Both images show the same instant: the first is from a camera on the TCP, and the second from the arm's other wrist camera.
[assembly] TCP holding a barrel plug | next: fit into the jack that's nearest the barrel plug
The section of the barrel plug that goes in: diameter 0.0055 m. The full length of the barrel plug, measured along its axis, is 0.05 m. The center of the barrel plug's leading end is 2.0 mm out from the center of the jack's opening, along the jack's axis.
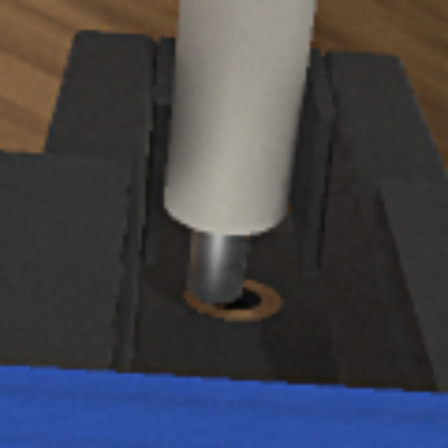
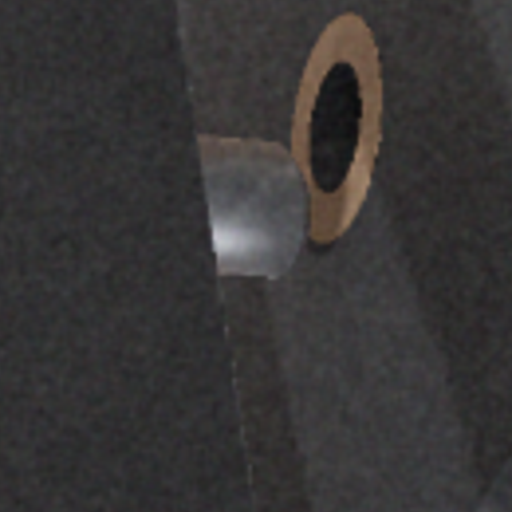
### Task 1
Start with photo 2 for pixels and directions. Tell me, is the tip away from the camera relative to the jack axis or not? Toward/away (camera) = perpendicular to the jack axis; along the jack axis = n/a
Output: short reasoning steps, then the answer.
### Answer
Photo 2: tip at [289, 210], jack at [335, 126]
Photo 1: tip at [214, 293], jack at [233, 298]
Let g be the gap along the axis, d the offset away from photo 2's camera, and s the offset downward in photo 2
s ≈ 3.9 mm
In photo 2 it looks 1.4 mm out along the axis: 0.93 g + 0.38 d - 0.01 s = 1.4
In photo 1 it looks -1.9 mm across the axis (right is positive): -0.71 d - 0.7 s = -1.9
Solving: g = 2.0 mm, d = -1.2 mm
Answer: no
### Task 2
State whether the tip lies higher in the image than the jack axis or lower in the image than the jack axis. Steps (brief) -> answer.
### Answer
Tip at [289, 210], jack at [335, 126]
Gap along the axis ≈ 2.0 mm
Pushed straight in, it lands at [333, 220]
Its miss has a component of 92.1 px down in the image
Scale that way ≈ 23.84 px/mm
Offset = 92.1 / 23.84 = 3.9 mm
Answer: lower
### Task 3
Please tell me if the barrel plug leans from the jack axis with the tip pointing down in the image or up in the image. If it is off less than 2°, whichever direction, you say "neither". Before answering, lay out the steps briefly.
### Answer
Tip at [289, 210]
10 mm back along its center line: [80, 192]
If it were straight, that would be at [71, 159]
The difference has a component of 29.9 px down in the image
At about 24.64 px/mm, that's 29.9 / 24.64 = 1.2 mm
Its back end leans asin(1.2 / 10) = 7° that way, so its tip points up in the image
Answer: up
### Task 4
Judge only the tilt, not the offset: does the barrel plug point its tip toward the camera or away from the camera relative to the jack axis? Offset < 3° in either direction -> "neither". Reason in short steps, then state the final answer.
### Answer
If it were straight, the barrel plug would be seen about 68° from end-on
It's seen about 60° from end-on
Its back end leans 68 - 60 = 8° toward the camera, so its tip points away from the camera
Answer: away
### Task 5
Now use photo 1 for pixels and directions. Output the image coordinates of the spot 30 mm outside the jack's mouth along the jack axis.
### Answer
[260, 12]
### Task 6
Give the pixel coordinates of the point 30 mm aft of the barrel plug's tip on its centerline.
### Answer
[245, 22]
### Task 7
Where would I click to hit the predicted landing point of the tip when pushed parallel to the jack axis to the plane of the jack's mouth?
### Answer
[212, 311]
